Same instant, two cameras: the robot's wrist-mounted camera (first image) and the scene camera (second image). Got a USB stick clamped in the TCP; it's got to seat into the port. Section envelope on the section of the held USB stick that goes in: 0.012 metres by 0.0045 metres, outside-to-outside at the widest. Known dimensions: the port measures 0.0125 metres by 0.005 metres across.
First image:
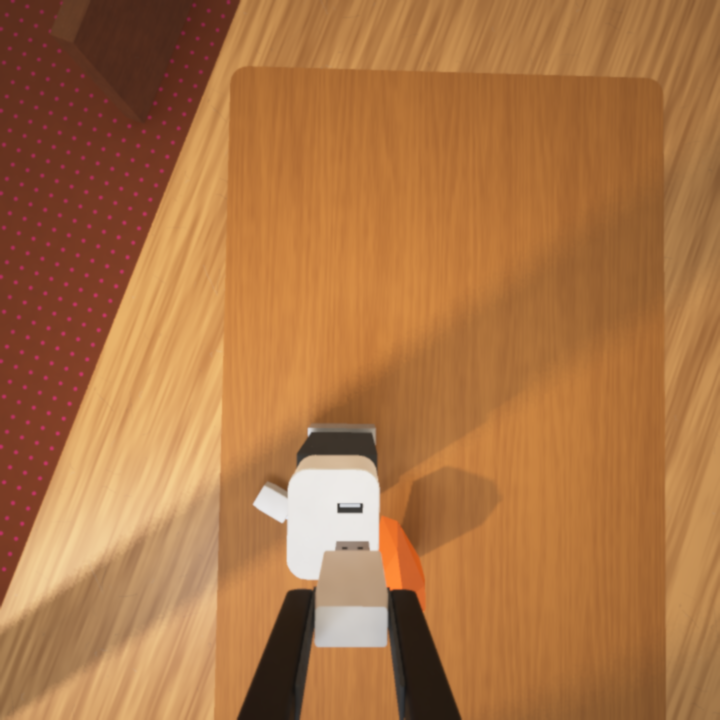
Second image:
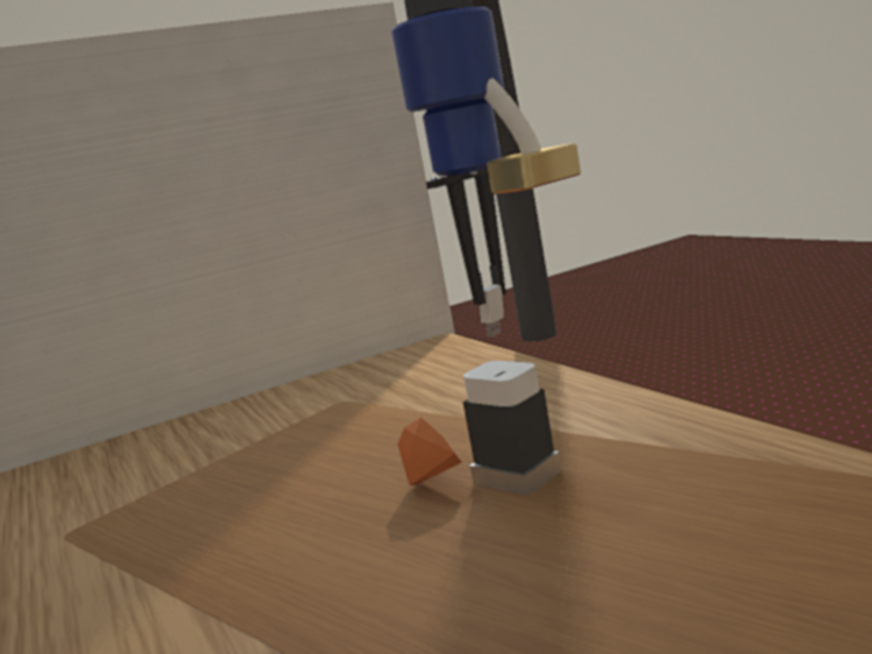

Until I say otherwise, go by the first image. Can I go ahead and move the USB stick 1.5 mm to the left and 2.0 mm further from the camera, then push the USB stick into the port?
No. Swing the USB stick's tail end 6 deg further from the camera, pivoting on its leading end. Then make that move, and slide it straight in.
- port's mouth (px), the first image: (350, 508)
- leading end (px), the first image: (352, 547)
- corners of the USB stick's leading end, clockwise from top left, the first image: (335, 540), (369, 540), (369, 554), (335, 553)
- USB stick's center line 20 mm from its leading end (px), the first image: (351, 580)
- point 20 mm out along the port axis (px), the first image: (349, 530)
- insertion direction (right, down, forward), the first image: [-0.01, 0.02, 1.00]
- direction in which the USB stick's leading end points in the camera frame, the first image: [-0.02, 0.12, 0.99]
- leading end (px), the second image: (493, 334)
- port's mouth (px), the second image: (500, 374)
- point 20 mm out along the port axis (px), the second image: (496, 350)
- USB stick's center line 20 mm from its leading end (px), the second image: (491, 310)
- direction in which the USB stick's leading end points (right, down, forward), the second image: [0.11, 0.95, 0.30]
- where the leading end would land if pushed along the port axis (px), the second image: (501, 374)
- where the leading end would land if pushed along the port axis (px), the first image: (353, 503)
